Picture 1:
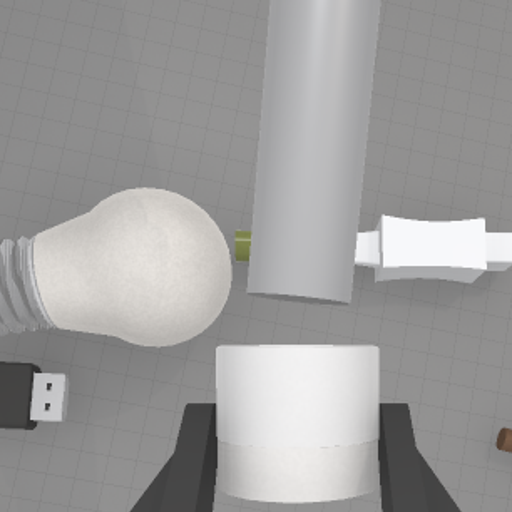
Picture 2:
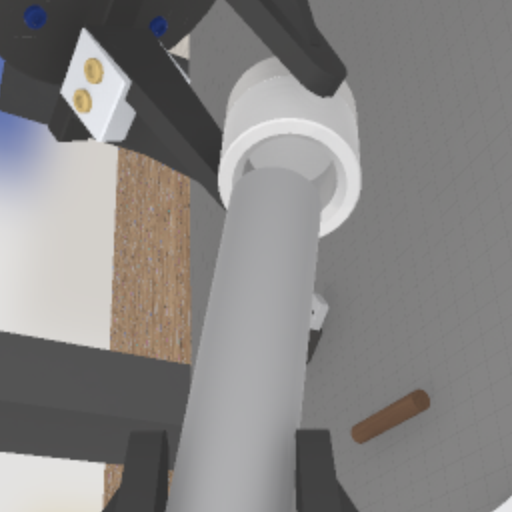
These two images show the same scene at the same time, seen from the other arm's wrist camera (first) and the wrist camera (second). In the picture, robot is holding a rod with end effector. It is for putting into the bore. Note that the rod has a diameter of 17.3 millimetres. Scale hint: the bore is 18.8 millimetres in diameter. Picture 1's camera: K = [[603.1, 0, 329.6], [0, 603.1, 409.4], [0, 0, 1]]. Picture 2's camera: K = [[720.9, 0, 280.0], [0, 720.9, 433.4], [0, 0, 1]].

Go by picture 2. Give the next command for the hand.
Swing the rod's back end 4° to the right and 4° toward the viewer, pivoting on its leading end. Shift the rod 3 mm to the right and 1 mm away from the viewer. Then slide it straight in.
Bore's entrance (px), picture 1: (298, 346)
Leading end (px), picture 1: (298, 299)
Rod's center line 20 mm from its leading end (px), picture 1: (310, 175)
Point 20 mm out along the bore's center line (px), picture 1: (297, 227)
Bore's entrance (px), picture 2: (289, 186)
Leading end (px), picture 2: (275, 206)
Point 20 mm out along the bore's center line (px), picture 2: (287, 253)
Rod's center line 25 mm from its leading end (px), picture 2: (260, 304)
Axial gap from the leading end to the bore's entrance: 8 mm
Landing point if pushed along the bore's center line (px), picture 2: (276, 181)
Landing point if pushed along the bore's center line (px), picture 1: (299, 346)
